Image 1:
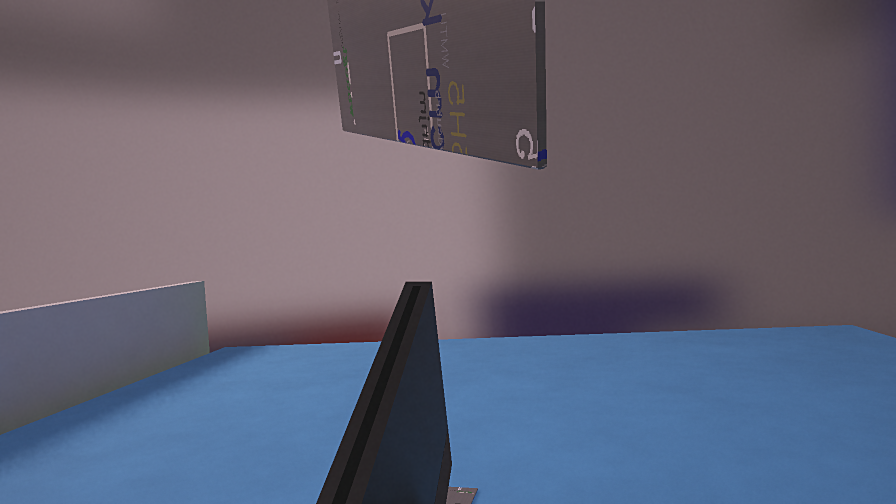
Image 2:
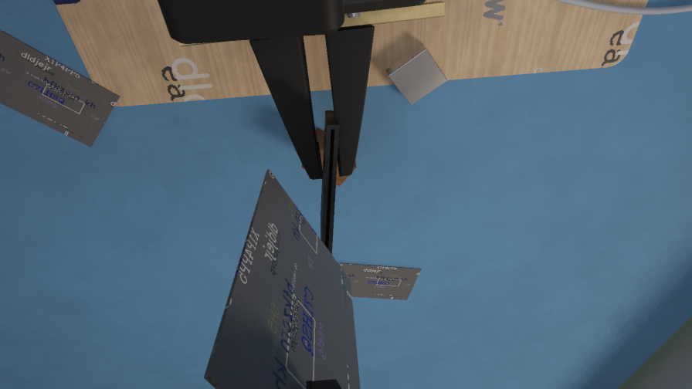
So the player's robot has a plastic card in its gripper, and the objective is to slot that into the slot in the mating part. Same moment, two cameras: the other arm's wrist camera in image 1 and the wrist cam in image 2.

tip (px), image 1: (410, 143)
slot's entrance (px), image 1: (383, 378)
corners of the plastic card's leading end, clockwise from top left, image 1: (345, 131), (350, 131), (536, 166), (527, 168)
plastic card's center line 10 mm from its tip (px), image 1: (403, 56)
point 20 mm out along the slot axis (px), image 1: (362, 251)
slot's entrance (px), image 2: (329, 192)
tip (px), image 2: (311, 228)
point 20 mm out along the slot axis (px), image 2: (330, 208)
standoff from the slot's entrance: 32.8 mm
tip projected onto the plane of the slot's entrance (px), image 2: (312, 199)
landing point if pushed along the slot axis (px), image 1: (436, 365)
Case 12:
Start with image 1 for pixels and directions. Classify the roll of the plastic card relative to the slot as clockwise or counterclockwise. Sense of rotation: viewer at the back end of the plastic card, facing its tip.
counterclockwise
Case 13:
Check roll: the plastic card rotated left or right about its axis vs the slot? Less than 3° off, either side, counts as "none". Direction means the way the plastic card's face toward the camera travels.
right
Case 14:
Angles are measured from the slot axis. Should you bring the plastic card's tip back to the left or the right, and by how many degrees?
The right, 2°
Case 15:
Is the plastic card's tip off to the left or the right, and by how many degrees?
The left, 2°
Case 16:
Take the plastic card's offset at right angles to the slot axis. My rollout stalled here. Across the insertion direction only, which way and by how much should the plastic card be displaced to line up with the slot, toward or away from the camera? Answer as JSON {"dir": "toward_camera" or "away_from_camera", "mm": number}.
{"dir": "toward_camera", "mm": 1.2}
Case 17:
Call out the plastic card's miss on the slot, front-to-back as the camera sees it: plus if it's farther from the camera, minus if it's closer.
+1.2 mm
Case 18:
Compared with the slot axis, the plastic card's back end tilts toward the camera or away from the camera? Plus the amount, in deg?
away, 7°
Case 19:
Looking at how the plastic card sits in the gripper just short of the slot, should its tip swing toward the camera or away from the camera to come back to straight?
Its tip should swing 7° away from the camera.
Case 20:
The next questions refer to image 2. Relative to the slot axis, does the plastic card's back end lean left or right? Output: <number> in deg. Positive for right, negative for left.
-1
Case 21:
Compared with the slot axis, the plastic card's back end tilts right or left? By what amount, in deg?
left, 1°
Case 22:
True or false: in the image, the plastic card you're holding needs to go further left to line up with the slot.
False
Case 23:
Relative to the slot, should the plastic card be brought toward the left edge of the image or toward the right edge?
It should be brought toward the right edge.
